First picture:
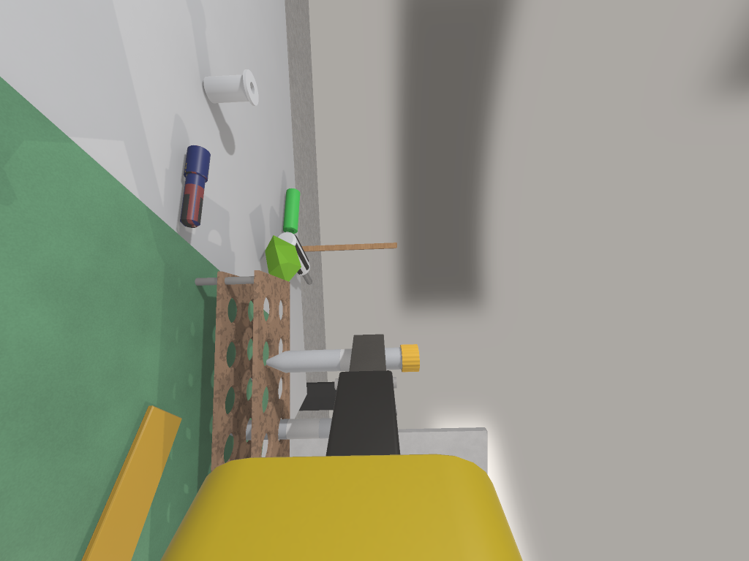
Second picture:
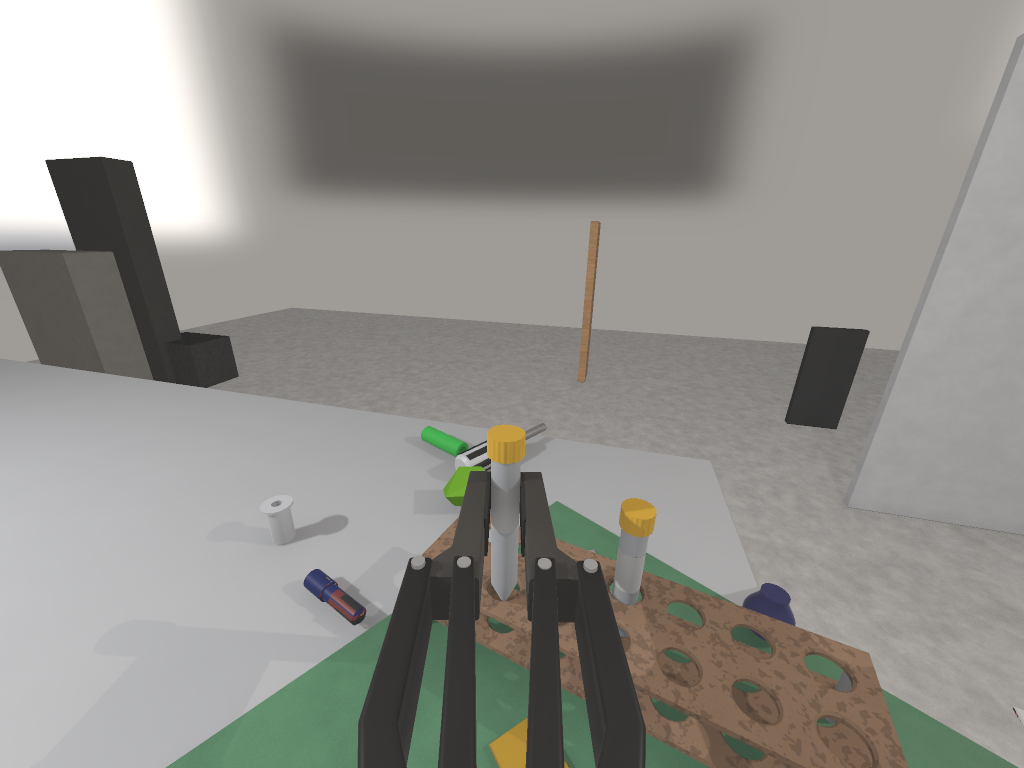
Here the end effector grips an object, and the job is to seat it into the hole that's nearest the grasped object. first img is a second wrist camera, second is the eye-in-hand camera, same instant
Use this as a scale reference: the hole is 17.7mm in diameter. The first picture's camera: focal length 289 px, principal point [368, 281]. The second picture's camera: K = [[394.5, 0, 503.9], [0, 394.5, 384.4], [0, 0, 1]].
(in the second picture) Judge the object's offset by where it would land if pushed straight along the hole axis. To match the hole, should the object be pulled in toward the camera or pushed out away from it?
Pushed out
